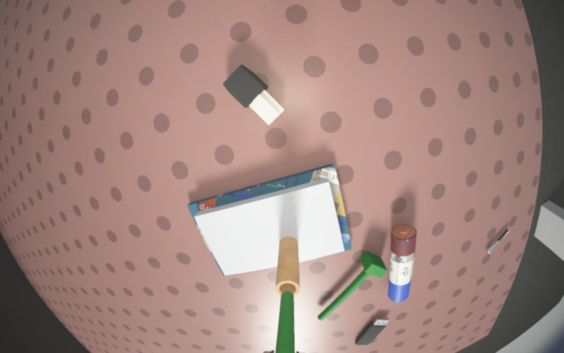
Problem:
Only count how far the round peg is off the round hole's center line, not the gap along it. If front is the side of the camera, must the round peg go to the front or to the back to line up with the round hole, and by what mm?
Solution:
To the back, 4 mm.
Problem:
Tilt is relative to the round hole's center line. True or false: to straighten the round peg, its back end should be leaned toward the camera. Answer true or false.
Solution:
false
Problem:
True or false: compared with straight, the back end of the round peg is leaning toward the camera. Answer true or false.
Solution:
true
